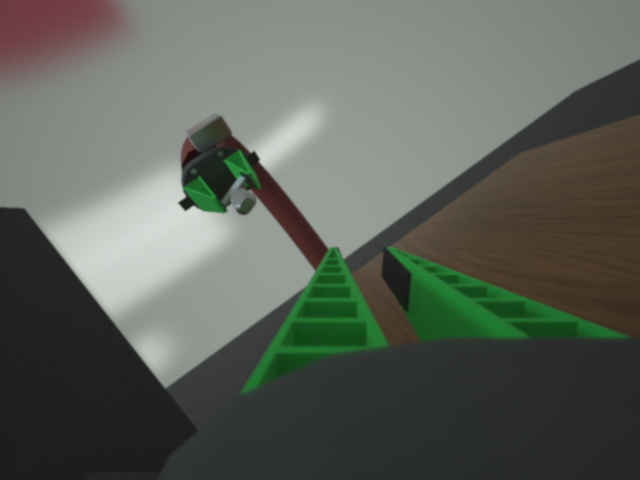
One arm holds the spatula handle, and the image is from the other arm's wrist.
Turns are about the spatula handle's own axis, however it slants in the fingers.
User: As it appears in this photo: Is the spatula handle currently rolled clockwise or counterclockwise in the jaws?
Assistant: counterclockwise
